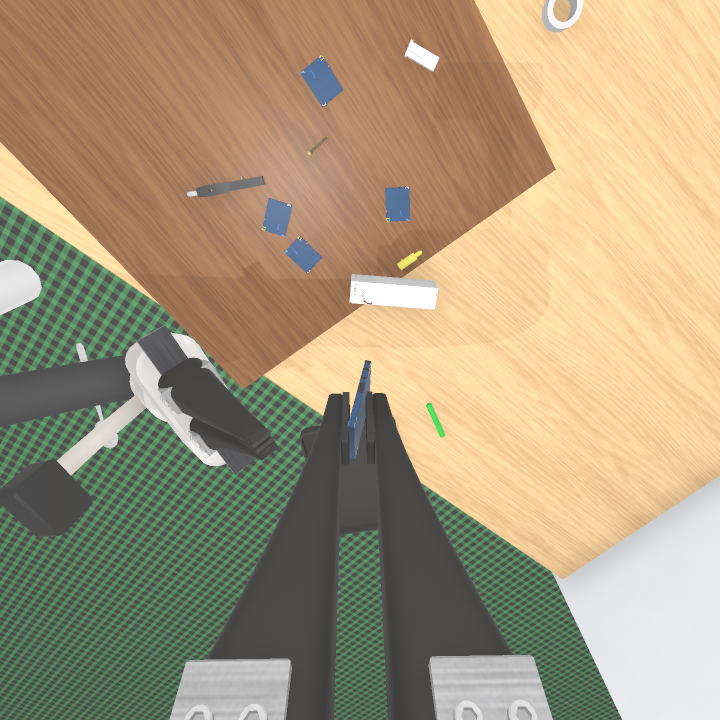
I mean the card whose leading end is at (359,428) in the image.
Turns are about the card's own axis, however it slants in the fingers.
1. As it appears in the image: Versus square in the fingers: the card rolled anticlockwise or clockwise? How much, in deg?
Clockwise, 14 deg
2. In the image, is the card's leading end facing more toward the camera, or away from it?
Away
